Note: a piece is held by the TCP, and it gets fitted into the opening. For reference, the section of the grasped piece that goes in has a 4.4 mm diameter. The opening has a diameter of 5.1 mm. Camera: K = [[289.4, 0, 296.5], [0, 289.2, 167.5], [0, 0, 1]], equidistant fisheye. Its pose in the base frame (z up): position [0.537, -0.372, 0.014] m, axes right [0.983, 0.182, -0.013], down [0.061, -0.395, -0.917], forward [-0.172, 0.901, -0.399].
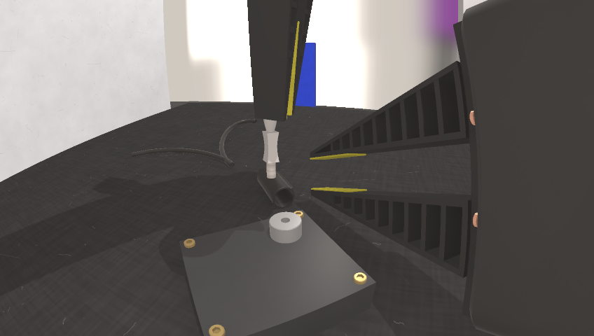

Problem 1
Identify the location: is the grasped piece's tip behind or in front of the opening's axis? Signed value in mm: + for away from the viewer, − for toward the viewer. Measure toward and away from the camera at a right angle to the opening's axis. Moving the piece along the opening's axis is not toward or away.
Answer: -4
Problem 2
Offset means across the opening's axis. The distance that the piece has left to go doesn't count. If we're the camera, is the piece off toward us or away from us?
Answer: toward us
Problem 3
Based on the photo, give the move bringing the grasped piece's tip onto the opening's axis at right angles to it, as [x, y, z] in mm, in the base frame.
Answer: [5.0, 5.3, 0.0]
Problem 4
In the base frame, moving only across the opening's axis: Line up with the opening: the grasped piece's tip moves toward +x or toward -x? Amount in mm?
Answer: +x, 5 mm
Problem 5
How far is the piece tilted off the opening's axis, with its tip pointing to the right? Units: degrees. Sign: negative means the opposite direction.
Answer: -1
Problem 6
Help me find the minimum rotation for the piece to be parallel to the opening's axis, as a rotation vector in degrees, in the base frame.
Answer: [6, 0, 0]
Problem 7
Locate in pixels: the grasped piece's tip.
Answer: (271, 177)
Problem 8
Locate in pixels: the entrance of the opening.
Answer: (285, 220)
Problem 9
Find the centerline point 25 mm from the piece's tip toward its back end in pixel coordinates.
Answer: (270, 126)
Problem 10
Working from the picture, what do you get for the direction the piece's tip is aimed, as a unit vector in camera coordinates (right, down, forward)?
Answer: [-0.01, 0.95, 0.30]
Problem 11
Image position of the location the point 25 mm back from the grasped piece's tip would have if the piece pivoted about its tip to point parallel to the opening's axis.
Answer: (268, 127)
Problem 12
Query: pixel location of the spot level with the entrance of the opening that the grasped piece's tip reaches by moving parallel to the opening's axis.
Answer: (274, 224)
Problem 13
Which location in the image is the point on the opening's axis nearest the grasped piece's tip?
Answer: (283, 173)
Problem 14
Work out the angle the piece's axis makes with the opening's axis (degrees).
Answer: 6°
